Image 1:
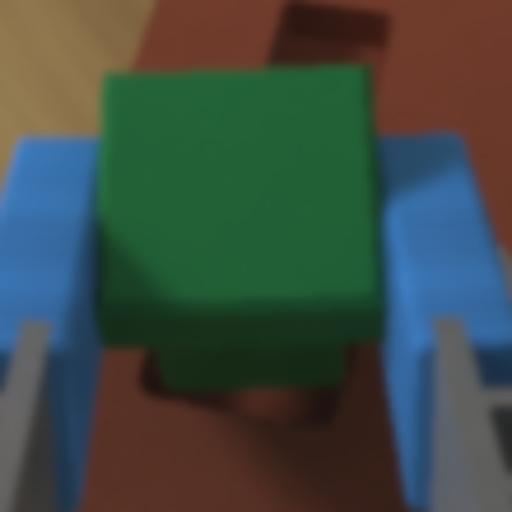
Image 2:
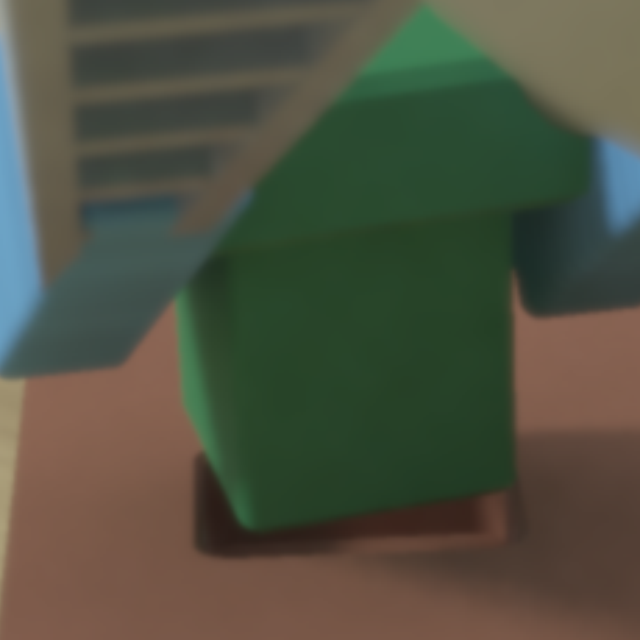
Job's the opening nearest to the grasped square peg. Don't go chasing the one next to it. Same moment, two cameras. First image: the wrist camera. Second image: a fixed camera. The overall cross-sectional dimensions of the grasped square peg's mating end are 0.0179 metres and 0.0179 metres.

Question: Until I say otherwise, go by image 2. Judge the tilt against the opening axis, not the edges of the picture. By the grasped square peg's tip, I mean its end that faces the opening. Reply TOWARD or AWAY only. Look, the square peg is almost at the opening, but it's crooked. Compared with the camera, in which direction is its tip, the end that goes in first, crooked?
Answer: AWAY

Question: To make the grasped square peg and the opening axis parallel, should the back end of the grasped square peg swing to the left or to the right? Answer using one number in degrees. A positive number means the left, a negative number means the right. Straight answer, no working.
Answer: 0

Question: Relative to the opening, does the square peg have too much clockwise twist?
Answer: No.

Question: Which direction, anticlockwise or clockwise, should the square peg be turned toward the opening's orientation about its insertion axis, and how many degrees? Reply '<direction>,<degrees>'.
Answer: clockwise,13
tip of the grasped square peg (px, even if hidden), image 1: [252, 313]
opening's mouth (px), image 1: [256, 332]
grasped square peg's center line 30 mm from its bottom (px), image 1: [238, 188]
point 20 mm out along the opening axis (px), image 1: [256, 226]
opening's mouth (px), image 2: [357, 494]
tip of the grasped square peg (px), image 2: [347, 451]
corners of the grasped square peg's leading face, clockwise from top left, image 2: [195, 412], [433, 373], [505, 491], [256, 533]
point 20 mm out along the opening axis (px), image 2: [344, 191]
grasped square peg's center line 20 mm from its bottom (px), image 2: [334, 166]
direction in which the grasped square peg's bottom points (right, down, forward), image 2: [0.01, 0.80, 0.60]
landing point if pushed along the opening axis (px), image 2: [349, 491]
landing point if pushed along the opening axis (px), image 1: [252, 327]

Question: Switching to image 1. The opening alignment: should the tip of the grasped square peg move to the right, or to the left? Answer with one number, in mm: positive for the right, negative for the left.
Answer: +0.4
